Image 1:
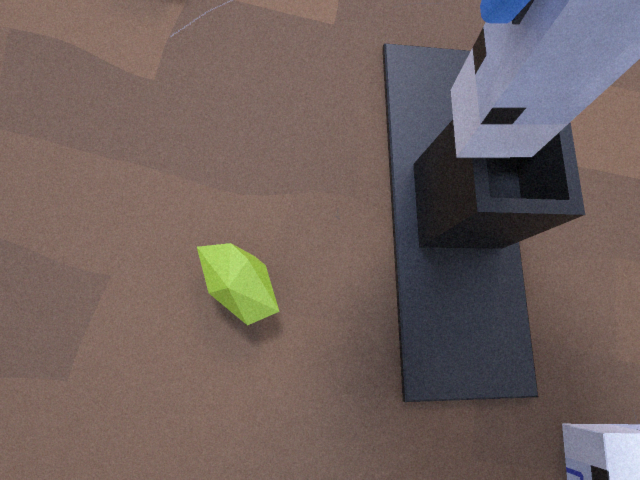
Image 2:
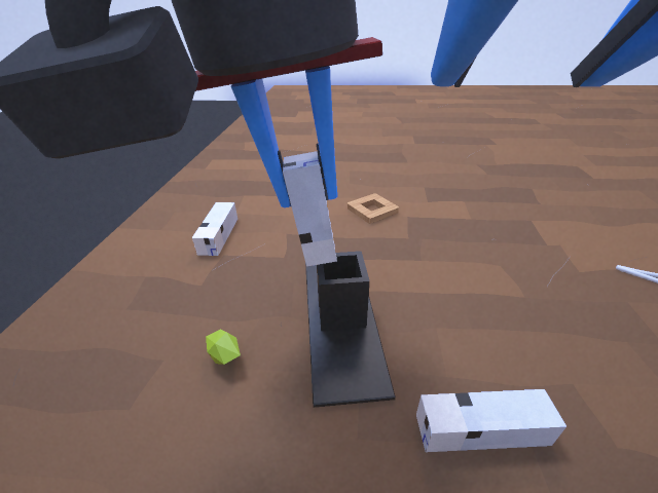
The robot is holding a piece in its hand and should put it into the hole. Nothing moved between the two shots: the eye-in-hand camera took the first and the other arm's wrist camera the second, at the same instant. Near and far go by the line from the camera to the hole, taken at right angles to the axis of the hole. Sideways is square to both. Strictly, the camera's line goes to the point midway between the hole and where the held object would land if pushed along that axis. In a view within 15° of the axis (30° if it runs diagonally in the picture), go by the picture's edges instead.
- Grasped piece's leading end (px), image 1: (489, 123)
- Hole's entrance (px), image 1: (525, 158)
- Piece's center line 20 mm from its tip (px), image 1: (523, 79)
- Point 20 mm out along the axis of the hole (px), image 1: (575, 123)
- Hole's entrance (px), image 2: (341, 266)
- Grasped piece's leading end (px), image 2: (321, 255)
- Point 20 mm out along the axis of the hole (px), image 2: (341, 241)
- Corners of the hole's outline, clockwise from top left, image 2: (322, 257), (356, 254), (362, 277), (324, 280)
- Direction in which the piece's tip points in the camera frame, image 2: [0.16, 0.80, 0.58]
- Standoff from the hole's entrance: 0.0054 m
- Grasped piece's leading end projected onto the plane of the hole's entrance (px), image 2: (321, 261)
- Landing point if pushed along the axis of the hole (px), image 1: (480, 132)

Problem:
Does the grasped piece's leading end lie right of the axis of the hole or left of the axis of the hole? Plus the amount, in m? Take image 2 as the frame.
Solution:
0.0131 m left

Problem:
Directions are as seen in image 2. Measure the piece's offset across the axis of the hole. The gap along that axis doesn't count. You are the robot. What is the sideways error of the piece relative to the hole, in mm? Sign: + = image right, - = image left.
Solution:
-13.1 mm

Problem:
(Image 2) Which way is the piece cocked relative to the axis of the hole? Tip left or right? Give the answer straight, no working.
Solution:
Right

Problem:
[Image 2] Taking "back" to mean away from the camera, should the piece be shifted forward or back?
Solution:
forward

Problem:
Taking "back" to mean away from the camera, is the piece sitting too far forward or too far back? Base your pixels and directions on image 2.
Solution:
too far back
